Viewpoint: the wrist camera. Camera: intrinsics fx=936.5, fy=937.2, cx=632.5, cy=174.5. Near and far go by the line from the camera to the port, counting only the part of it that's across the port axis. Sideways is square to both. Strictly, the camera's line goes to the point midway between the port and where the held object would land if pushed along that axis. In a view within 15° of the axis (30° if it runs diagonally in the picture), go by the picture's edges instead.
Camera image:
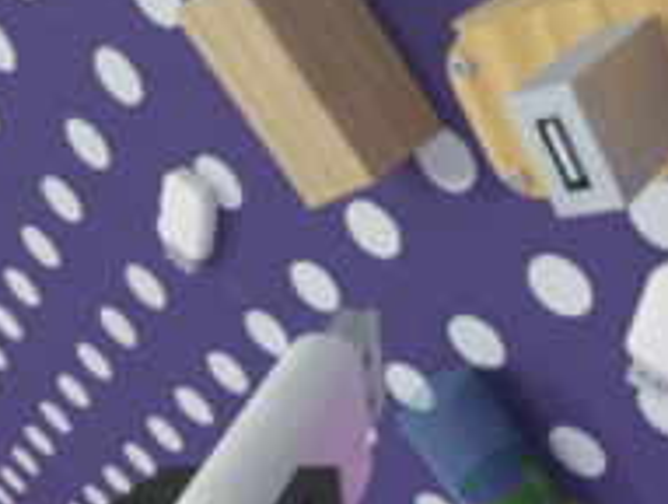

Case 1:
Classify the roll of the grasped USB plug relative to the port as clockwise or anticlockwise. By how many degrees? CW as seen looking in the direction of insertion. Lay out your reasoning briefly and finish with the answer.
Across its tip, its midline runs from [343, 355] to [382, 355]
Matched to the port, that would run from [345, 361] to [380, 349]
So it's rolled about 22° clockwise
Answer: 22° clockwise

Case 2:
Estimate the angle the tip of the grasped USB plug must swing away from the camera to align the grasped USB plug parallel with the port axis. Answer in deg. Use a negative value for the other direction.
-29

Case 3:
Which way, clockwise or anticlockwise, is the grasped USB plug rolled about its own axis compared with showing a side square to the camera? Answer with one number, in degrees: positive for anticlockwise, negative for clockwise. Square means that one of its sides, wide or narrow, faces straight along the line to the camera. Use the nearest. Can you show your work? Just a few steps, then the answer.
Across its tip, its midline runs from [343, 355] to [382, 355]
Square to the camera, that would run from [345, 346] to [380, 364]
So it's rolled about 30° anticlockwise
Answer: +30

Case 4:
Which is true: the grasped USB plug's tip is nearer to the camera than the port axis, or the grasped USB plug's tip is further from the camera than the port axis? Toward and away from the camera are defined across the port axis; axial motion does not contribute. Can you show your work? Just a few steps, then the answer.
Tip at [362, 355], port at [563, 154]
Gap along the axis ≈ 43.4 mm
Pushed straight in, it lands at [553, 174]
Its miss has a component of 20.9 px further from the camera
Scale that way ≈ 4.73 px/mm
Offset = 20.9 / 4.73 = 4.4 mm
Answer: Further
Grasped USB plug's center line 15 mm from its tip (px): [322, 427]
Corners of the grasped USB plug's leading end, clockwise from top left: [338, 309], [377, 309], [386, 400], [348, 400]
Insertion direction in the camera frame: [0.45, -0.49, 0.74]
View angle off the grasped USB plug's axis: 33°
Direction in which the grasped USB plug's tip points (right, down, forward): [0.00, -0.31, 0.95]
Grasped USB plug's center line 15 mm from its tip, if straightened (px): [268, 445]
